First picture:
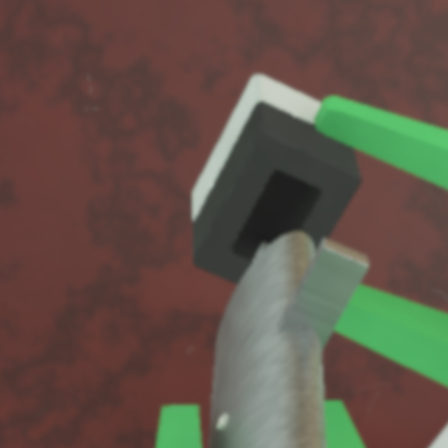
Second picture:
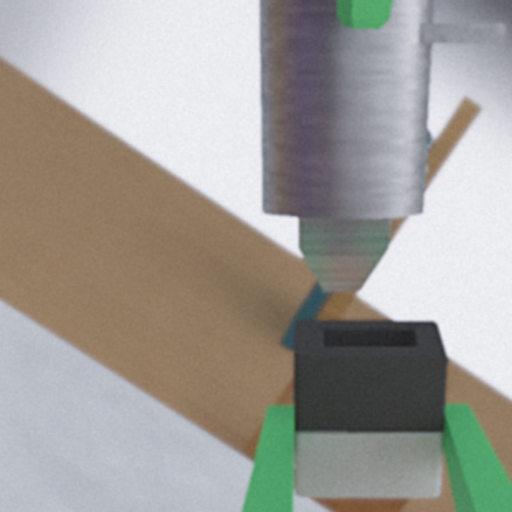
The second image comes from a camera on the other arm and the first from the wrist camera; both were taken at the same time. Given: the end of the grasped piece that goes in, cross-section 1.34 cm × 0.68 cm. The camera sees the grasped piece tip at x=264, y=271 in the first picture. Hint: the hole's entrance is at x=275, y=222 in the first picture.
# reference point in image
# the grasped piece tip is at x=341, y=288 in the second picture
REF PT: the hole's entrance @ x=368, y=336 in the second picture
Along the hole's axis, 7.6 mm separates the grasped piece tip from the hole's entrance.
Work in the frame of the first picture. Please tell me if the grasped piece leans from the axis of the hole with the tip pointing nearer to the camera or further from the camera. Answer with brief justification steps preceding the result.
If it were straight, the grasped piece would be seen about 27° from end-on
It's seen about 25° from end-on
Its tail end leans 27 - 25 = 2° nearer to the camera, so its tip points further from the camera
Answer: Further
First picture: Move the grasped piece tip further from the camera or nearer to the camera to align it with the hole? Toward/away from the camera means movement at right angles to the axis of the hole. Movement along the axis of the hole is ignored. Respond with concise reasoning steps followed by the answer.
The first picture: tip at x=264, y=271, hole at x=275, y=222
The second picture: tip at x=341, y=288, hole at x=368, y=336
Let g be the gap along the axis, d the offset away from the first picture's camera, and s the offset to the right in the first picture
s ≈ -2.2 mm
In the first picture it looks 6.5 mm out along the axis: 0.43 g + 0.9 d + 0.01 s = 6.5
In the second picture it looks 7.0 mm out along the axis: 0.93 g - 0.21 d - 0.29 s = 7.0
Solving: g = 7.7 mm, d = 3.6 mm
Answer: Nearer
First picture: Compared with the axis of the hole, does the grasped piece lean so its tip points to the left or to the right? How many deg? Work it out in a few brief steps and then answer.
Tip at x=264, y=271
30 mm back along its center line: x=263, y=379
If it were straight, that would be at x=276, y=386
The difference has a component of 11.9 px to the left
At about 8.35 px/mm, that's 11.9 / 8.35 = 1.4 mm
Its tail end leans asin(1.4 / 30) = 3° that way, so its tip points to the right
Answer: 3° right
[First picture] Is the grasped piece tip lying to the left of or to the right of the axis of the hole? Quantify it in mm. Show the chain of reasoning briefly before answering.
Tip at x=264, y=271, hole at x=275, y=222
Gap along the axis ≈ 7.6 mm
Pushed straight in, it lands at x=262, y=247
Its miss has a component of 15.7 px to the left
Scale that way ≈ 7.03 px/mm
Offset = 15.7 / 7.03 = 2.2 mm
Answer: 2.2 mm left
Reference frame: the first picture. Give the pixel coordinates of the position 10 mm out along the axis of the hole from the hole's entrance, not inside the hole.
x=279, y=254
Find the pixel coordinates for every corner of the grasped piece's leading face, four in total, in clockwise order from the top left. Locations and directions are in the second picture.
x=322, y=286, x=360, y=286, x=361, y=291, x=323, y=291
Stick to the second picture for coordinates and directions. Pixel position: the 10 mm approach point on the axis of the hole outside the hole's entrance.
x=370, y=273
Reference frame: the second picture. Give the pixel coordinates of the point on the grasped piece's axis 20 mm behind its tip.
x=344, y=151
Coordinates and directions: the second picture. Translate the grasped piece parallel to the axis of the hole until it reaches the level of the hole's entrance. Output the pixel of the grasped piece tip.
x=341, y=336
